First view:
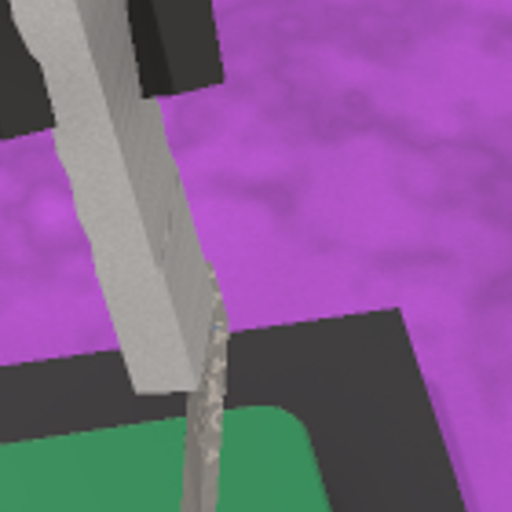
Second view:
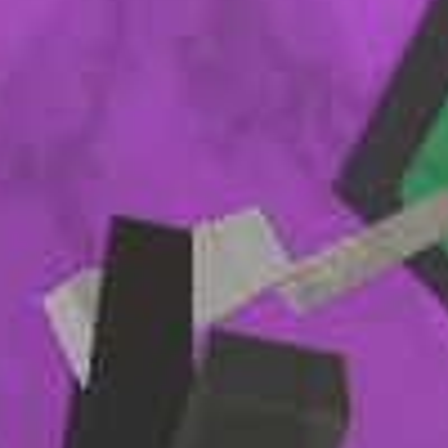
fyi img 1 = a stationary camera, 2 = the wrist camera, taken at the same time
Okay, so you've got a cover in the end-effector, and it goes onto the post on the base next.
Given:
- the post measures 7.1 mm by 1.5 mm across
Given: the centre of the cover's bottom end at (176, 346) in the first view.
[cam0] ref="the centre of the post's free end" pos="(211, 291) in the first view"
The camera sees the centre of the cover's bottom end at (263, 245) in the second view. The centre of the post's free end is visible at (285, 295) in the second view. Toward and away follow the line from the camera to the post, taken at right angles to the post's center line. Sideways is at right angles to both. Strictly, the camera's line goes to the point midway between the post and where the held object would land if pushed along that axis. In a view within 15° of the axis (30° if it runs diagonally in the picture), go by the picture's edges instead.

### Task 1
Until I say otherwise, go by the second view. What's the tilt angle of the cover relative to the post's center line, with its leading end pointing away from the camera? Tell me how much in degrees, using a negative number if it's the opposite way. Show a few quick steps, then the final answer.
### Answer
If it were straight, the cover would be seen about 47° from end-on
It's seen about 32° from end-on
Its tail end leans 47 - 32 = 15° towards the camera, so its leading end points away from the camera
Answer: 15

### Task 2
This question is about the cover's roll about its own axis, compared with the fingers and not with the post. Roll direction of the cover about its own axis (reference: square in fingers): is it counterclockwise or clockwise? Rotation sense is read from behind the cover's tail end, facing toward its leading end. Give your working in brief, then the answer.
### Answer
Across its leading end, its midline runs from (245, 212) to (282, 279)
Square in the fingers, that would run from (235, 225) to (292, 266)
So it's rolled about 29° clockwise
Answer: clockwise

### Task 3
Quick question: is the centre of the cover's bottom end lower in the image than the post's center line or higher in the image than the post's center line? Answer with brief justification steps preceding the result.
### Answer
Leading end at (263, 245), post at (285, 295)
Gap along the axis ≈ 1.3 mm
Pushed straight on, it lands at (269, 243)
Its miss has a component of 54.0 px up in the image
Scale that way ≈ 6.82 px/mm
Offset = 54.0 / 6.82 = 7.9 mm
Answer: higher

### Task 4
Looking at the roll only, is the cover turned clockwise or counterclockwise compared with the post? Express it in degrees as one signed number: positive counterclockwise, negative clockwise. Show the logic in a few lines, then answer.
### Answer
Across its leading end, its midline runs from (245, 212) to (282, 279)
Matched to the post, that would run from (238, 220) to (289, 271)
So it's rolled about 19° clockwise
Answer: -19

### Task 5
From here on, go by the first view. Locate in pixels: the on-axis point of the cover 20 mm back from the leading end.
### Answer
(125, 181)

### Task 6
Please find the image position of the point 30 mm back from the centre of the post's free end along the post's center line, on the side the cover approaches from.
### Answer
(226, 54)

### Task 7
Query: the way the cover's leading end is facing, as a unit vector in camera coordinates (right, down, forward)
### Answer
[0.16, 0.73, 0.66]

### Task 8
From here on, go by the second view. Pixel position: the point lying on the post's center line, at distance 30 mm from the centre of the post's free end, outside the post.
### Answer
(141, 369)

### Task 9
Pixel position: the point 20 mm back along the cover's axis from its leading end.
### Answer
(195, 278)

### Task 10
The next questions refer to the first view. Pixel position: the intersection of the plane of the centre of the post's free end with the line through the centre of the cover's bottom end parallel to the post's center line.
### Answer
(175, 355)
